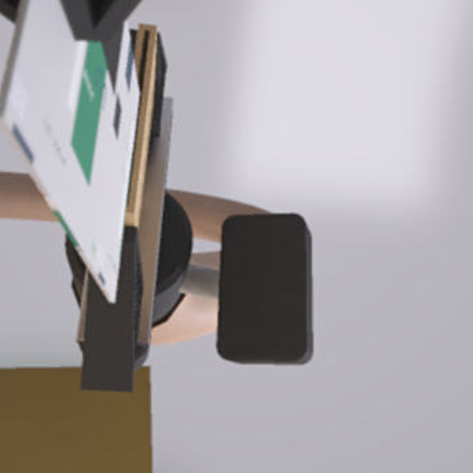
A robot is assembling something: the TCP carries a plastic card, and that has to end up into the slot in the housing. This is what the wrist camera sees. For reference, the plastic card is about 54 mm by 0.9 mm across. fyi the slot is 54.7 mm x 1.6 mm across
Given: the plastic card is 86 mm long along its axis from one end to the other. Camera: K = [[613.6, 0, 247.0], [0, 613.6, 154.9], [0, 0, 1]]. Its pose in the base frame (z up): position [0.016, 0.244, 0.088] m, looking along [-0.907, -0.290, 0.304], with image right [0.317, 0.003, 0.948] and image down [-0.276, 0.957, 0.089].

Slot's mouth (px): (136,110)
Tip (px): (126,190)
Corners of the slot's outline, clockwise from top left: (144,31), (149,31), (128,203), (121,202)
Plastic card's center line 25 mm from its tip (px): (113,144)
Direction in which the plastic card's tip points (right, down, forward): [-0.07, 0.42, 0.90]
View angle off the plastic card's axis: 22.8°
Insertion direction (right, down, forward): [-0.16, 0.45, 0.88]
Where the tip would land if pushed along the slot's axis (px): (126,198)

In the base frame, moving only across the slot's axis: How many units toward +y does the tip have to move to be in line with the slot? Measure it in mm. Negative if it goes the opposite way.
-25.2

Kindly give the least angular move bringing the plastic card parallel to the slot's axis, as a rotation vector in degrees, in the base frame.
[-1, -5, -2]

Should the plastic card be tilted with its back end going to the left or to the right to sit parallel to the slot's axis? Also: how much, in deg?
5.4° right

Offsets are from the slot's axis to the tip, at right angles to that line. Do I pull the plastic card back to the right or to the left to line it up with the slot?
right

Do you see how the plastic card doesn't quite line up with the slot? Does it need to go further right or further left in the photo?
It needs to go further right.

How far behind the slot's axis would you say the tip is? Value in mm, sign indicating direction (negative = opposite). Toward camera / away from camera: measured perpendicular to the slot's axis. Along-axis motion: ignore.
-25.4

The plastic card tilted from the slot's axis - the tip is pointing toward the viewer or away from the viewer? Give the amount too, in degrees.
1.4° away

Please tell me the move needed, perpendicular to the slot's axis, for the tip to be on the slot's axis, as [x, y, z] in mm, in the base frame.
[-4.2, -25.2, 2.0]
